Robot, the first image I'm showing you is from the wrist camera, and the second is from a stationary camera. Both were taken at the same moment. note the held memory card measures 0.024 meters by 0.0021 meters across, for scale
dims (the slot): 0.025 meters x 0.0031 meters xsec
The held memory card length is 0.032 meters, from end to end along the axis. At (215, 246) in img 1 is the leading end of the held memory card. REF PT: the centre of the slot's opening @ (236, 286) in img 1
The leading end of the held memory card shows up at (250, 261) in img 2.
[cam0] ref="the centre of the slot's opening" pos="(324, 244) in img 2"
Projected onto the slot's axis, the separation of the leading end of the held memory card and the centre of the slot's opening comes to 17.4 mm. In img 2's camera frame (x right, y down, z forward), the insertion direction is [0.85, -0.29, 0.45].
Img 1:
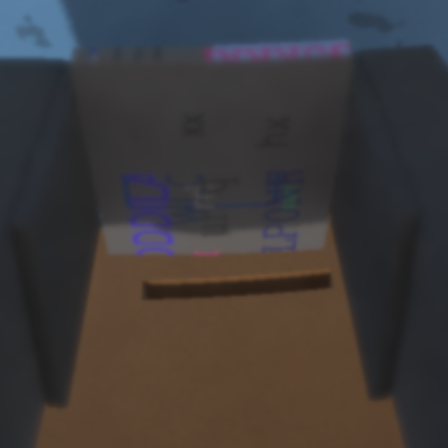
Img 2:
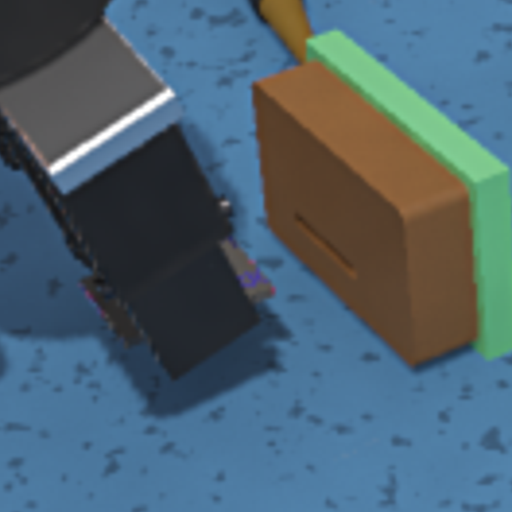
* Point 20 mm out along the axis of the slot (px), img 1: (227, 205)
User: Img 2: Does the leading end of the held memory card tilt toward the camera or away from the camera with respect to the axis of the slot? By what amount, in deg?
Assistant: Toward, 2.8°
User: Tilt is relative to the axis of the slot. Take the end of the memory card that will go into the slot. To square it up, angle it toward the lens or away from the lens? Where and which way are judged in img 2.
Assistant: Away from the lens
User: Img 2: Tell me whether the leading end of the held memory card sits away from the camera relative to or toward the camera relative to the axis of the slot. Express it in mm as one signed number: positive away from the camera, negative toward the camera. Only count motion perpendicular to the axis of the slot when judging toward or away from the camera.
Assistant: -3.6
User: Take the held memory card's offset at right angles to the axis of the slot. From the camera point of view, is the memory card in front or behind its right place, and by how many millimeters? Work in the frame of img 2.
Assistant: In front, 3.6 mm
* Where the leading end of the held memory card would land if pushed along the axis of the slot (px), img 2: (326, 232)
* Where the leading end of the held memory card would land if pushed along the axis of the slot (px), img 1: (225, 312)
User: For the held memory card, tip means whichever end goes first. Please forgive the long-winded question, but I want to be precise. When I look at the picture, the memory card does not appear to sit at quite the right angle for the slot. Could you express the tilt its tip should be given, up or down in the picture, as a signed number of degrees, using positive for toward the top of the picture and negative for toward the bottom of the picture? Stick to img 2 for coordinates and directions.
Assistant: +2.3°
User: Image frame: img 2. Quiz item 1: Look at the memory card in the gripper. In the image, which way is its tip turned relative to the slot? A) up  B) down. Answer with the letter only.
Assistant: B
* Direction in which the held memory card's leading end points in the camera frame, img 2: [0.88, -0.27, 0.40]
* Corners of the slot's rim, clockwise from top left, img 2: (294, 210), (354, 267), (355, 279), (295, 223)
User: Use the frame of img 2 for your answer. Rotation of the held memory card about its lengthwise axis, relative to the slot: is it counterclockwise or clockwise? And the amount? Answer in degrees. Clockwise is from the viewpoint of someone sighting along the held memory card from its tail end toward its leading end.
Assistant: 0.0°
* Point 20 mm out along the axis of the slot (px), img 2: (237, 279)
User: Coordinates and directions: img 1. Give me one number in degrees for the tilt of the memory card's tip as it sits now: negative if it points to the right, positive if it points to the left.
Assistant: +3.6°
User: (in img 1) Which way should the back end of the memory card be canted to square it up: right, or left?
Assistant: It should be canted left.
